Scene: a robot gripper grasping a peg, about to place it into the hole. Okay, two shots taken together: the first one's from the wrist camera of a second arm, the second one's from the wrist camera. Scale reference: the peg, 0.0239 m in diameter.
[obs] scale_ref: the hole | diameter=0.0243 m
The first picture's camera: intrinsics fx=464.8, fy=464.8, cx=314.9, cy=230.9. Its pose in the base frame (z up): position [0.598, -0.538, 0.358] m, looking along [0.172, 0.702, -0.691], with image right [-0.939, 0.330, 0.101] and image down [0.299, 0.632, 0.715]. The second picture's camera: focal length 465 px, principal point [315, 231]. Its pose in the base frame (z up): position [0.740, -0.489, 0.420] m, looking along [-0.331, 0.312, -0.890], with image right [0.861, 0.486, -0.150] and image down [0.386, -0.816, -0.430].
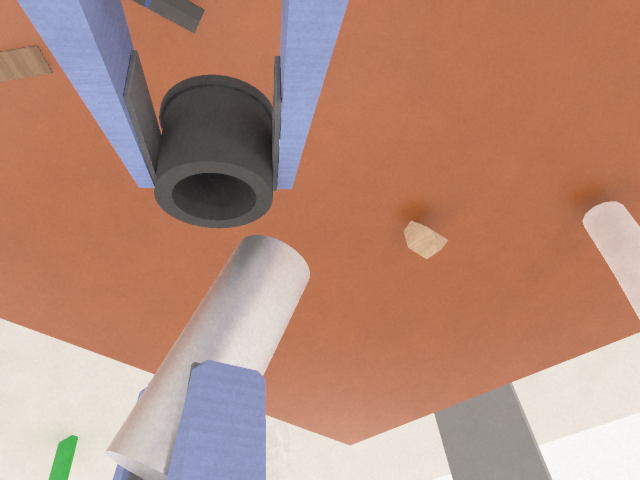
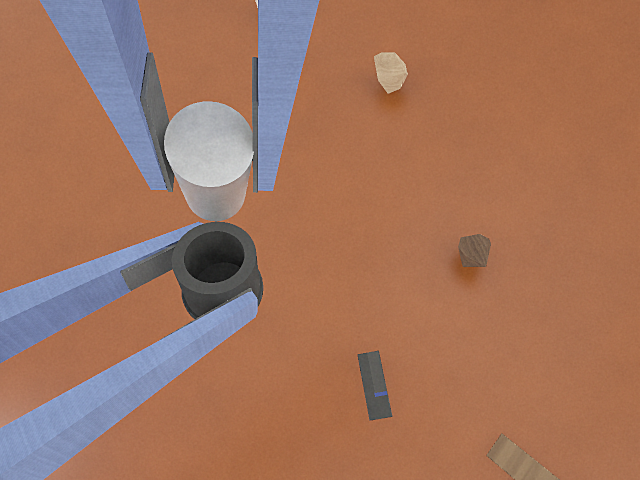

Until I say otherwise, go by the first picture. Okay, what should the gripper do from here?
Tilt the peg's tail end 26° right and 8° farther from the camera, pivoting on its tip. Move the peg 18 mm left and 12 mm closer to the camera. Then slide it straight in.
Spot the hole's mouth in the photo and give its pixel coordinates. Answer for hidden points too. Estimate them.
[214, 198]
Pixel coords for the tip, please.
[273, 262]
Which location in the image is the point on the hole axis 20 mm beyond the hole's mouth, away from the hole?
[211, 259]
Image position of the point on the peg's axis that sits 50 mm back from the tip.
[186, 419]
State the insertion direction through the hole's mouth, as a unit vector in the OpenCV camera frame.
[-0.06, -0.86, 0.51]
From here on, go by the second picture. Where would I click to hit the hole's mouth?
[214, 256]
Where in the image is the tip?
[215, 192]
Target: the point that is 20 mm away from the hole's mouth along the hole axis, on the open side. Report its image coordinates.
[207, 229]
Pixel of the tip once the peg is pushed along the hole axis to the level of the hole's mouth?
[220, 213]
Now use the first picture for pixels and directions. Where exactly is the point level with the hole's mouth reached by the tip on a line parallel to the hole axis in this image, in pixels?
[272, 220]
